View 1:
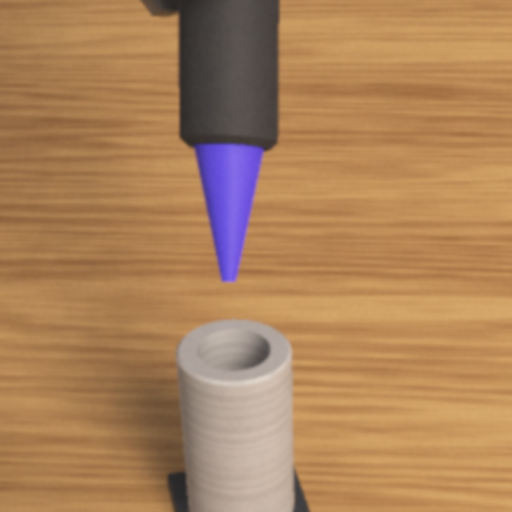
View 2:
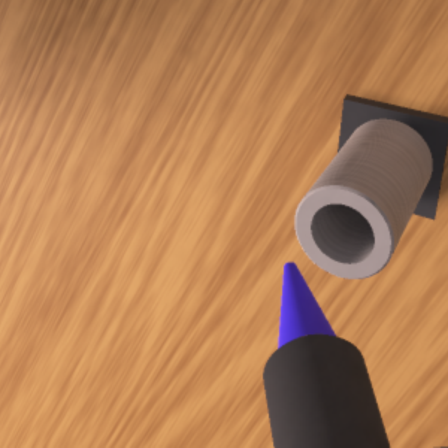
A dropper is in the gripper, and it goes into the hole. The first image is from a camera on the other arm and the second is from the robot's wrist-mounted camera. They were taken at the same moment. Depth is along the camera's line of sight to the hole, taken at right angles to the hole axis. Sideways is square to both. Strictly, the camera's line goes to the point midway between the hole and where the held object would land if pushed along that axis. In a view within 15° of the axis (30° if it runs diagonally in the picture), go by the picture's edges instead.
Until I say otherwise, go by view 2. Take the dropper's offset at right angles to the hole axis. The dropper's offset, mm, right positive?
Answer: -4 mm
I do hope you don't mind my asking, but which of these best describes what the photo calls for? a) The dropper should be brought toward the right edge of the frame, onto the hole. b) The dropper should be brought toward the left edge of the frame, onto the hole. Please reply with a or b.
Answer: a
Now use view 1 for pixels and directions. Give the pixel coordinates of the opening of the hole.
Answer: [234, 349]
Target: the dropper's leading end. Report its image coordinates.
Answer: [228, 281]
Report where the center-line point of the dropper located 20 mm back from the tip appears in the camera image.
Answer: [229, 126]
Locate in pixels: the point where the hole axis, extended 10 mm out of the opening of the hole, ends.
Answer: [231, 289]
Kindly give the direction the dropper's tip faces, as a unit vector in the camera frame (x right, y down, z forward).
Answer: [-0.03, 0.99, 0.14]
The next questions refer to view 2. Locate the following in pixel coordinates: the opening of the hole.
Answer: [342, 234]
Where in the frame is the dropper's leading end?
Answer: [290, 266]
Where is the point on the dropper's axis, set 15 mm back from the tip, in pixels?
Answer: [309, 350]
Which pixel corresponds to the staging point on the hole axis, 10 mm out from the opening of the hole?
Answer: [321, 267]
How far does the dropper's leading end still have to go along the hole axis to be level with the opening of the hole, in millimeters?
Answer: 14 mm
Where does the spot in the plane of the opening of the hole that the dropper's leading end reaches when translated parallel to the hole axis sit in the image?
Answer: [320, 222]
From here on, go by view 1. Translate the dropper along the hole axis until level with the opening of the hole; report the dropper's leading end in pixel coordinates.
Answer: [232, 364]
